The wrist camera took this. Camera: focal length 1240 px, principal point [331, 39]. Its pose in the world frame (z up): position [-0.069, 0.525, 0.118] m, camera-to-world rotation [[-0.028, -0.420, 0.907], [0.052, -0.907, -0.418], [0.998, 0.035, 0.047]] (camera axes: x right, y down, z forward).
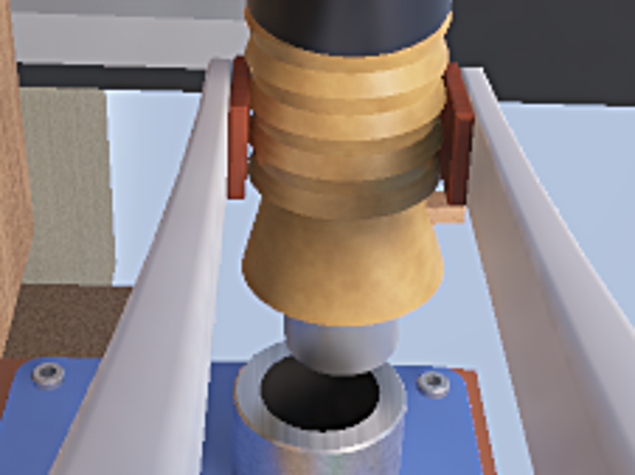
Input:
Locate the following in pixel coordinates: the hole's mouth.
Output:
[320, 389]

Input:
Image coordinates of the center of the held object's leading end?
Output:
[341, 339]

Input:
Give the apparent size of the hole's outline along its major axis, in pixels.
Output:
120 px

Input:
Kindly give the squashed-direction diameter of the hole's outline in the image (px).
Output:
81 px

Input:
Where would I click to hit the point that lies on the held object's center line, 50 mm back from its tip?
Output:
[347, 23]

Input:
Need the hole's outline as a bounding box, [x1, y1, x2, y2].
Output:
[260, 351, 379, 431]

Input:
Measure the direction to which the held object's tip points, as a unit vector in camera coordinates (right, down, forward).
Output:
[-0.01, 0.91, 0.42]

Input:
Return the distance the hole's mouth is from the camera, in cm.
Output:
18.2 cm

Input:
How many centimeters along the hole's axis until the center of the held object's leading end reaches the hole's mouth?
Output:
0.40 cm

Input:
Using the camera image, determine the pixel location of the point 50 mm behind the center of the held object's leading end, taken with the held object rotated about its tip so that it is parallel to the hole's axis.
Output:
[363, 24]

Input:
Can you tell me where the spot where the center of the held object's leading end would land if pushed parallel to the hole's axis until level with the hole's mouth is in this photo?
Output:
[339, 361]

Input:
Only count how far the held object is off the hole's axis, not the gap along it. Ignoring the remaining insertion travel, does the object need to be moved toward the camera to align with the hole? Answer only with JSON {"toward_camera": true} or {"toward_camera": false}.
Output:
{"toward_camera": true}

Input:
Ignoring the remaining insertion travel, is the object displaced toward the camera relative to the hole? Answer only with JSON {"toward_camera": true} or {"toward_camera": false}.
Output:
{"toward_camera": false}

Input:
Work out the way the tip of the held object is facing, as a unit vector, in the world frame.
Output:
[0.00, -1.00, 0.04]

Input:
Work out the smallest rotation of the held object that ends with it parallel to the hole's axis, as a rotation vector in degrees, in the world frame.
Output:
[2, 0, 0]

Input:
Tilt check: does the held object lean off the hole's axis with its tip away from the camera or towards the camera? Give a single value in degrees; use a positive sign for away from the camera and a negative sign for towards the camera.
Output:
0

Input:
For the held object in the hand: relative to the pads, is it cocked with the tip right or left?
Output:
Right

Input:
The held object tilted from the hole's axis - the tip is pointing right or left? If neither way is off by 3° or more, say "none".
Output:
none

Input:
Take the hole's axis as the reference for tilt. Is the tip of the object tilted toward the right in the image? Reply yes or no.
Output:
yes

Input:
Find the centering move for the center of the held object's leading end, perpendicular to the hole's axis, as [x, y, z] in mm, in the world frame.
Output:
[-6.1, 0.0, -3.0]
